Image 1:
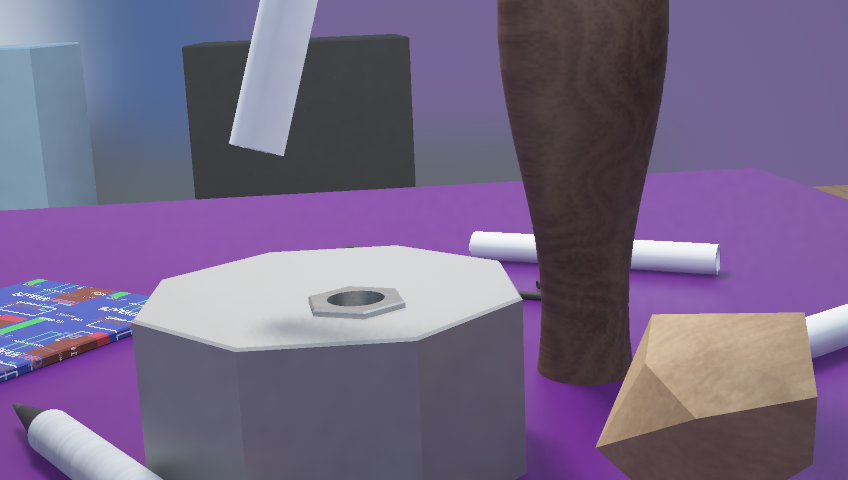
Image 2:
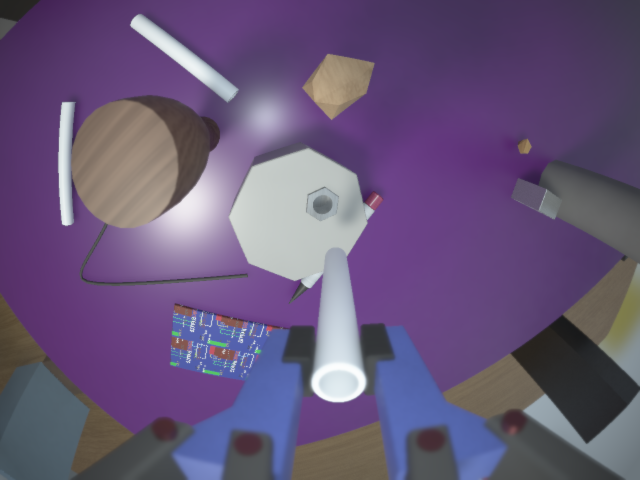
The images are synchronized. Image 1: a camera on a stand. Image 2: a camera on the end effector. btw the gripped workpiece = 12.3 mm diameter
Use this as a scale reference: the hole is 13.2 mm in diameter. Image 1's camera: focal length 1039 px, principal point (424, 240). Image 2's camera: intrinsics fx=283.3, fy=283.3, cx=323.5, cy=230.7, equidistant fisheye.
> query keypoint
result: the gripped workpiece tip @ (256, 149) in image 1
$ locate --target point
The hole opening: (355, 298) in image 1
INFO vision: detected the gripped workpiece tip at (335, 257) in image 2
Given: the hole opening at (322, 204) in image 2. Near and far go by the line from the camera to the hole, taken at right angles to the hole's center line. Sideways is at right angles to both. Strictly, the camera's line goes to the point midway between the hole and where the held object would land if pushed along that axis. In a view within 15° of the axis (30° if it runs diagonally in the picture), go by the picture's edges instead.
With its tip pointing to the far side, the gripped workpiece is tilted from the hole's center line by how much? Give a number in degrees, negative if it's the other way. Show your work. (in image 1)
If it were straight, the gripped workpiece would be seen about 83° from end-on
It's seen about 91° from end-on
Its back end leans 91 - 83 = 8° to the far side, so its tip points to the near side
Final answer: -8

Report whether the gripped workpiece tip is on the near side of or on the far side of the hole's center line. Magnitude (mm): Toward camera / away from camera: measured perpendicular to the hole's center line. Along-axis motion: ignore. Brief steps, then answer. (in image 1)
Image 1: tip at (256, 149), hole at (355, 298)
Image 2: tip at (335, 257), hole at (322, 204)
Let g be the gap along the axis, d the offset away from image 1's camera, and s the offset to the right in image 1
s ≈ -20.0 mm
In image 1 it looks 34.4 mm out along the axis: 0.96 g + 0.26 d + 0.01 s = 34.4
In image 2 it looks -10.0 mm across the axis (right is positive): -0.98 d + 0.22 s = -10.0
Solving: g = 34.5 mm, d = 5.7 mm
Final answer: Far side, 5.7 mm

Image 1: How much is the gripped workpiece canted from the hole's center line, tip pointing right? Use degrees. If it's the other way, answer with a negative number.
-16
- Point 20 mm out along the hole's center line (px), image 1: (350, 211)
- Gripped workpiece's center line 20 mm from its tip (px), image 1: (275, 62)
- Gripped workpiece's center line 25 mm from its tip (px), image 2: (336, 271)
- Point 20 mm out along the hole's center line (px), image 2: (329, 215)
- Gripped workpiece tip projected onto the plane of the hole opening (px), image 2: (323, 233)
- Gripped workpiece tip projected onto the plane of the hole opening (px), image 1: (267, 298)
